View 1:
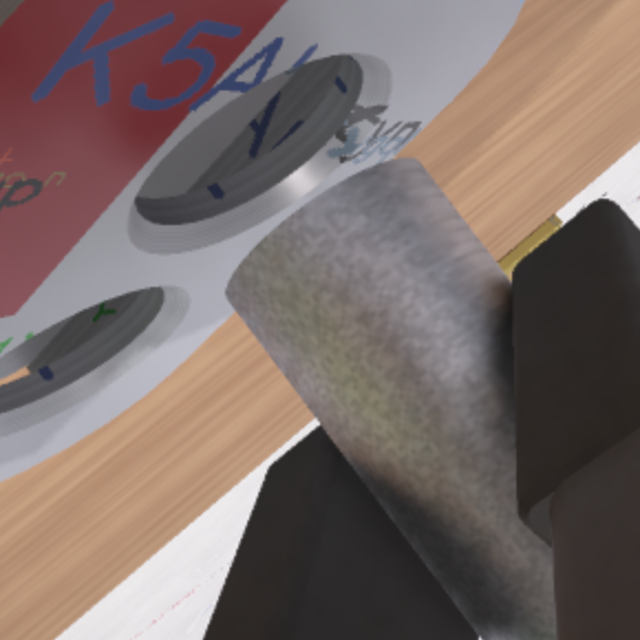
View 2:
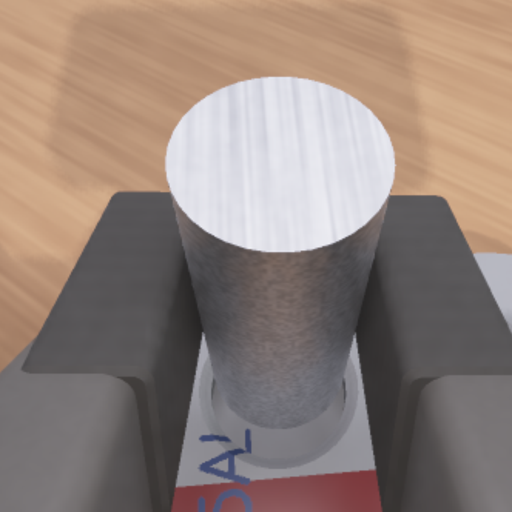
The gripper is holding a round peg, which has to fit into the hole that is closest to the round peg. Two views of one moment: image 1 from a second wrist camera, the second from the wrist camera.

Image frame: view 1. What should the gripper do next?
It's lined up and straight, so slide it straight in.
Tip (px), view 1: (327, 233)
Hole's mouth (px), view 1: (268, 160)
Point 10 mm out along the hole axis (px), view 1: (351, 270)
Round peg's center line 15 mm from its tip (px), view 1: (452, 398)
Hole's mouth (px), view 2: (279, 385)
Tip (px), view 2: (279, 363)
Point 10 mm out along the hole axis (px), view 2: (279, 358)
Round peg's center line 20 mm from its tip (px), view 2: (279, 290)
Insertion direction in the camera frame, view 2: [-0.04, 0.57, 0.82]
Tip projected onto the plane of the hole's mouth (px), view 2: (279, 380)
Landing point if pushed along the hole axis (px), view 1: (272, 160)
